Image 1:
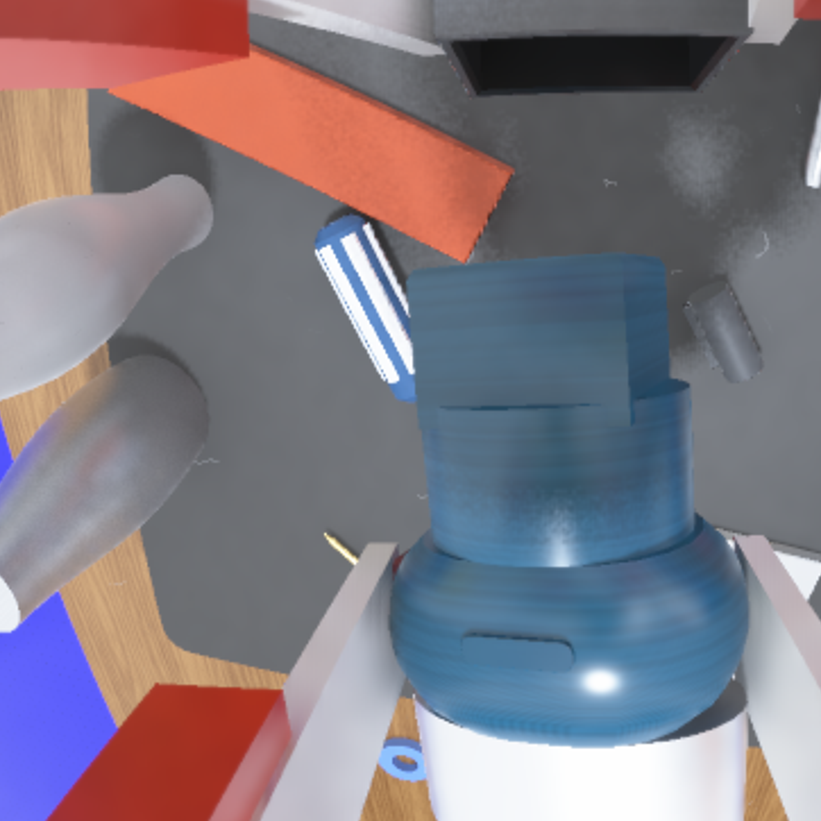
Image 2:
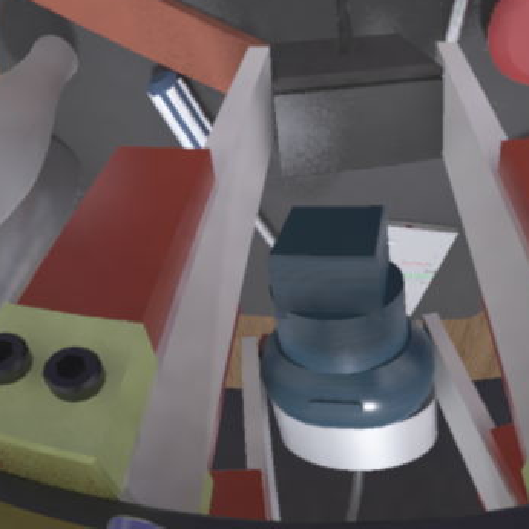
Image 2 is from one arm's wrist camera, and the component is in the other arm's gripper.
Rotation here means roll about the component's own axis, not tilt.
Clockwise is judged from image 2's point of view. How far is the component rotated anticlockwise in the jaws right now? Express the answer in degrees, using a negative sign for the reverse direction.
-17.3
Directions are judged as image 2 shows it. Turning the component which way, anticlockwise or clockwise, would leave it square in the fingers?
Anticlockwise
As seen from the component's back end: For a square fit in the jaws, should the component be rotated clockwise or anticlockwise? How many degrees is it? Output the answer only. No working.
17.3° clockwise
